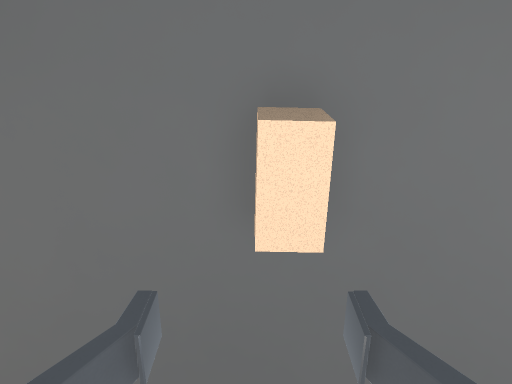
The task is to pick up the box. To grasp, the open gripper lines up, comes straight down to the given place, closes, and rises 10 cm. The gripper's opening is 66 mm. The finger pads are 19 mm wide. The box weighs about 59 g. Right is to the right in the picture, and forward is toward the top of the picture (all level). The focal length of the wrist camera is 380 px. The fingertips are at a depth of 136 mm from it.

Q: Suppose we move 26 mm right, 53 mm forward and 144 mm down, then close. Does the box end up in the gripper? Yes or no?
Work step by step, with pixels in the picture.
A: Open fingertips: (242, 105) and (341, 106)
Their height above the table: 29 mm
Way in: clear.
The fingers overlap it by 26 mm from their tips.
Width at the pads: 46 mm
Once gripped, the pads press on it head-on.
Weight: about 59 g
Center of mass: (289, 177), 45 mm horizontally from the middle of where it's gripped
The pads can hold that.
Answer: Yes

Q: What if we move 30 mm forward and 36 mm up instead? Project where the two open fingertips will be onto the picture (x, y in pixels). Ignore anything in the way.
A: (114, 310) and (389, 311)

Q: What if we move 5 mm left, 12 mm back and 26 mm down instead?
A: (164, 296) and (317, 296)

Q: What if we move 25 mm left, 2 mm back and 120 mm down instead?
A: (164, 196) and (265, 196)

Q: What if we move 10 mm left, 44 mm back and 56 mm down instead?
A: (172, 311) and (295, 311)

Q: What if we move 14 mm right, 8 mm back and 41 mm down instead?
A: (213, 269) and (354, 270)

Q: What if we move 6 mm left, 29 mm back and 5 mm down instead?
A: (154, 366) and (321, 366)
